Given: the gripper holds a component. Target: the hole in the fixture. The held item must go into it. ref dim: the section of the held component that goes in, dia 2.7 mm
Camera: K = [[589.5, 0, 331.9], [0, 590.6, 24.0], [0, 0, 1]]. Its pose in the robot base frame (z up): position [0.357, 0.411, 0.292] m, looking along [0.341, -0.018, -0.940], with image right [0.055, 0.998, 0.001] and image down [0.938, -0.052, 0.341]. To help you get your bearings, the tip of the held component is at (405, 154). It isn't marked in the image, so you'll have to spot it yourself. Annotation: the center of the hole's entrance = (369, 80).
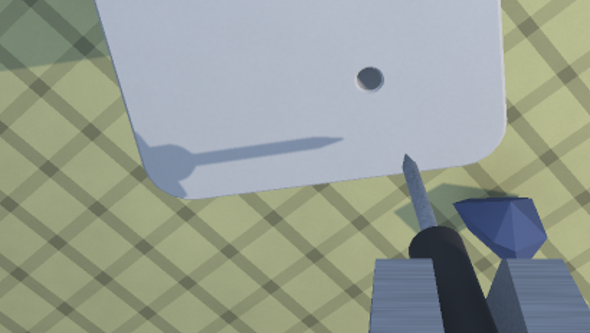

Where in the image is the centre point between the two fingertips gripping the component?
(458, 282)
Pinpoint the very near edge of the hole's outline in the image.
(367, 68)
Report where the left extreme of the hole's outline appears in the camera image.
(356, 82)
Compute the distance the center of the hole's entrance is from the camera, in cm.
11.4 cm
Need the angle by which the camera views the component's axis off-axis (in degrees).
34 degrees
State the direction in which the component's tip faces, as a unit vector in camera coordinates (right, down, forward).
[-0.06, -0.33, 0.94]
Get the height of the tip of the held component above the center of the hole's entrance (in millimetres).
8.6 mm
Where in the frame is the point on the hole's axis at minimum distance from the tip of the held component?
(372, 100)
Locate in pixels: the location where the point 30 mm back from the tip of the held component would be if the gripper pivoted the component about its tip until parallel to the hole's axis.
(431, 274)
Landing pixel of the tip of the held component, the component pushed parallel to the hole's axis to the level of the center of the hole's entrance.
(400, 130)
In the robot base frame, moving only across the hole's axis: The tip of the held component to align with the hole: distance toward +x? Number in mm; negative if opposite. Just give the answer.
-11.4
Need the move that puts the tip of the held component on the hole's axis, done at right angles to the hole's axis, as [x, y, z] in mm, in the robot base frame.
[-11.4, -5.9, 0.0]
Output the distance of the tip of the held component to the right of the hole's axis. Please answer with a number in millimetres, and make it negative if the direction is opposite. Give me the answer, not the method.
+4.3
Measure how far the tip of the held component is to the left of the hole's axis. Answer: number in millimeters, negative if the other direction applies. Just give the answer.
-4.3
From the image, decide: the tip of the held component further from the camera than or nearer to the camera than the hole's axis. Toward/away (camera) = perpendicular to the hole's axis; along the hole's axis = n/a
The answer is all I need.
further
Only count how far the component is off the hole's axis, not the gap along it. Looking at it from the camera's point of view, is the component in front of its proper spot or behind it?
behind
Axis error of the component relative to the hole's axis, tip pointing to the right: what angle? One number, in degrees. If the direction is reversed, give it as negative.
-3
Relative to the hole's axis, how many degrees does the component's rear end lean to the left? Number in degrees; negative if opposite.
-3
